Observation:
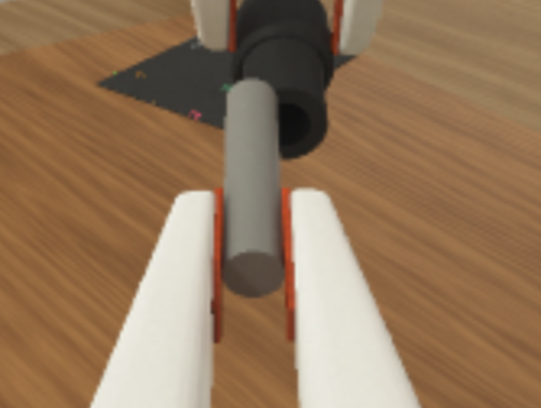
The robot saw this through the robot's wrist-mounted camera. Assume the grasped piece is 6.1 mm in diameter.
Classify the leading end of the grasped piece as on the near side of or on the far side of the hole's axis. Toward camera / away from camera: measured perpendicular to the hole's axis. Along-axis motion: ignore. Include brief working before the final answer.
Tip at [251, 100], hole at [284, 124]
Gap along the axis ≈ 0.2 mm
Pushed straight in, it lands at [251, 99]
Its miss has a component of 25.7 px to the near side
Scale that way ≈ 6.8 px/mm
Offset = 25.7 / 6.8 = 3.8 mm
So: near side
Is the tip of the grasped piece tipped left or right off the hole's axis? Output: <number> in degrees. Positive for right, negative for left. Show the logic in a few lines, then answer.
Tip at [251, 100]
30 mm back along its center line: [253, 269]
If it were straight, that would be at [249, 270]
The difference has a component of 3.5 px right
At about 10.35 px/mm, that's 3.5 / 10.35 = 0.3 mm
Its back end leans asin(0.3 / 30) = 1° that way, so its tip points left
So: -1
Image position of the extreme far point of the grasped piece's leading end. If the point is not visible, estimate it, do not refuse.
[252, 121]
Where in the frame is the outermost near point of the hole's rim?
[284, 103]
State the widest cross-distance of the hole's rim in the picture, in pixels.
52 px
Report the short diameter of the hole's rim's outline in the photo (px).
43 px
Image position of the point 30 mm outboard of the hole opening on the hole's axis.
[291, 296]
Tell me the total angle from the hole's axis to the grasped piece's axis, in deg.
1 degree
